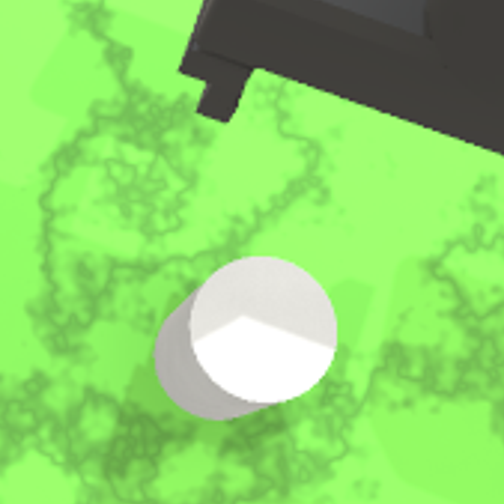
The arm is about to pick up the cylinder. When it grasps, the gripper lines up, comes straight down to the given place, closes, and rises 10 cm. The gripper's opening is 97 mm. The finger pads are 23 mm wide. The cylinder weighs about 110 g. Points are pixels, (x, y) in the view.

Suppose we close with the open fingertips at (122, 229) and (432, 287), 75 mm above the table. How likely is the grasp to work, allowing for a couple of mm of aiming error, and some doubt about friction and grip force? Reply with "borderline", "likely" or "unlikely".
unlikely
